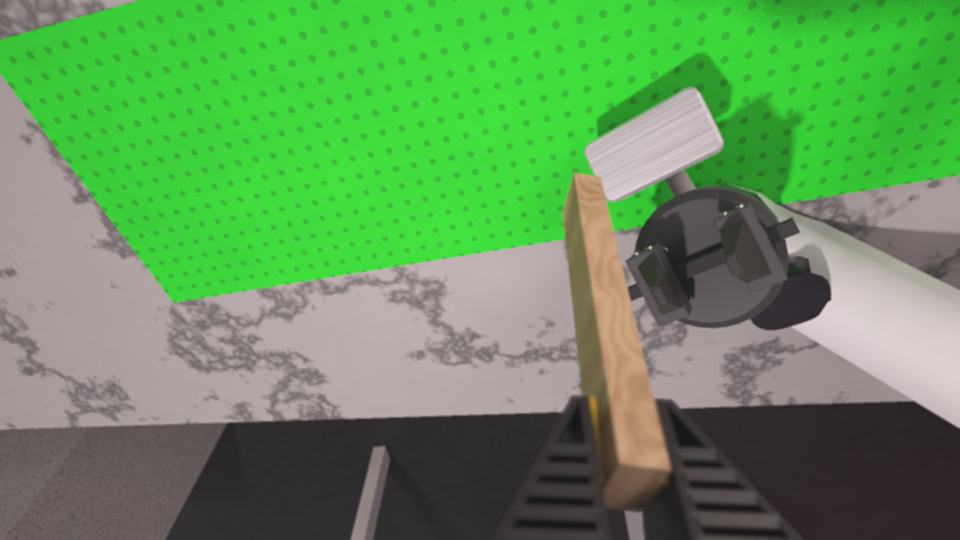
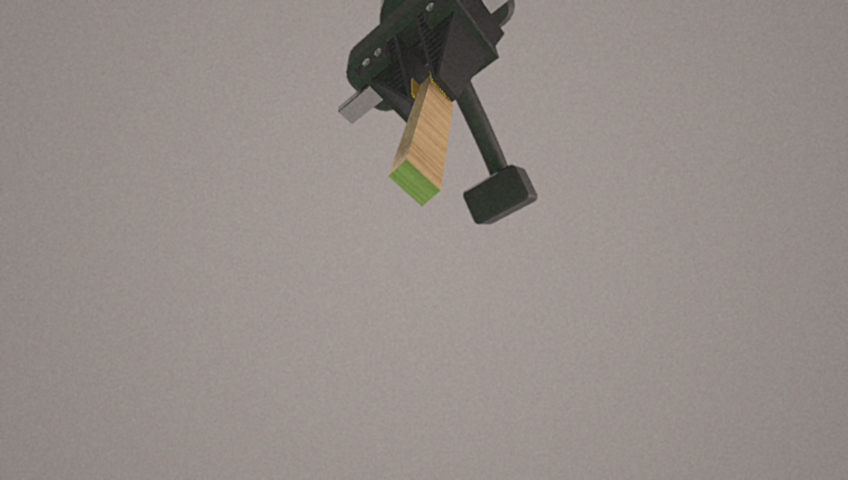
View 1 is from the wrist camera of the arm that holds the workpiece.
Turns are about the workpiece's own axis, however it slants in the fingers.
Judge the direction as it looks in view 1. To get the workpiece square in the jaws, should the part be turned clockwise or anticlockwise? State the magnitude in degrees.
7° anticlockwise
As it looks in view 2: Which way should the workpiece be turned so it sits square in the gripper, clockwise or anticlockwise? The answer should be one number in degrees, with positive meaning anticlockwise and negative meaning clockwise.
-7
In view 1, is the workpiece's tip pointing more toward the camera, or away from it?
Away
